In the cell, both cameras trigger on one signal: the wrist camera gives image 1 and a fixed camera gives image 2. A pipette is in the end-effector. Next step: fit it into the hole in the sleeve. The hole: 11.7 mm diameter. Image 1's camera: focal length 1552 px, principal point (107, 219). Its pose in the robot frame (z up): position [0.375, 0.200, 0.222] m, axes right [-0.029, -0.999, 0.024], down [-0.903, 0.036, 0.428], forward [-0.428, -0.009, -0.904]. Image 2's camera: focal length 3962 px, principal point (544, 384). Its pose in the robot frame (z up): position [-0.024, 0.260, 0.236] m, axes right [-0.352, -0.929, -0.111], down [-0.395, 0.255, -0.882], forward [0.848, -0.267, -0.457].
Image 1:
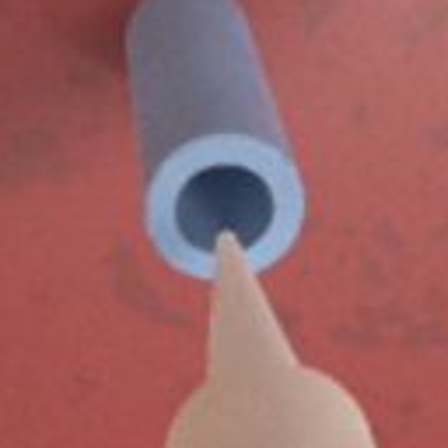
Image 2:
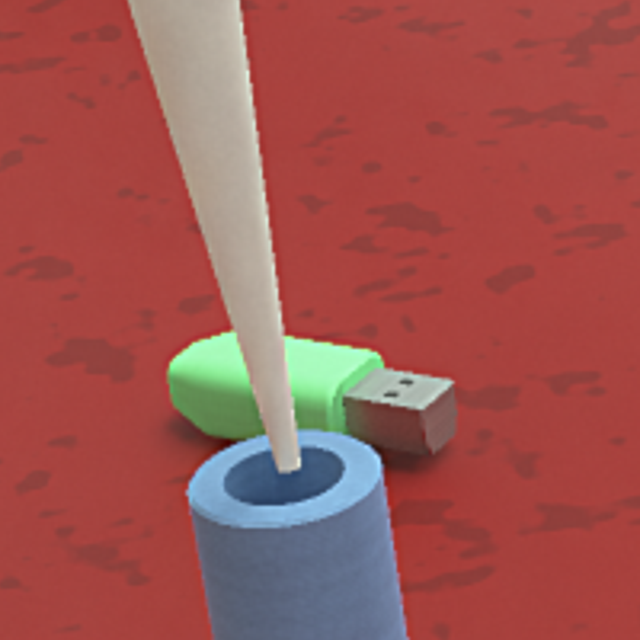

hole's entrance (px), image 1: (224, 210)
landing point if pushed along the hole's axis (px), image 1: (224, 232)
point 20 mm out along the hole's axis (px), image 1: (242, 292)
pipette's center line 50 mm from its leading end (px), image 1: (263, 434)
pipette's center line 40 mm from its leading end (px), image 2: (198, 63)
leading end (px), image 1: (225, 240)
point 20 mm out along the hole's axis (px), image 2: (253, 286)
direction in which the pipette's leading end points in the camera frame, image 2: [0.18, 0.92, 0.35]
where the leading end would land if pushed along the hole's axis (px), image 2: (292, 488)
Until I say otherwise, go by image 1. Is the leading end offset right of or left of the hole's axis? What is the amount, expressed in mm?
left, 1 mm
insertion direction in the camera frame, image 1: [-0.02, -0.43, 0.90]
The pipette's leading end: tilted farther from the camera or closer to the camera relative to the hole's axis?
farther
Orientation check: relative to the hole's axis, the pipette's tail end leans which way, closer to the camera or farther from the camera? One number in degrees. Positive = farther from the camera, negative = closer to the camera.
-8
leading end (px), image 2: (289, 467)
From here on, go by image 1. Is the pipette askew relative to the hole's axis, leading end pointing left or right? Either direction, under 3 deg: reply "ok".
ok
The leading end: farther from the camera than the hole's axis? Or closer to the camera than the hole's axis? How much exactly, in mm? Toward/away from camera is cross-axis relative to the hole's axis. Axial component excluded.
farther, 3 mm
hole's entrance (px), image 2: (284, 475)
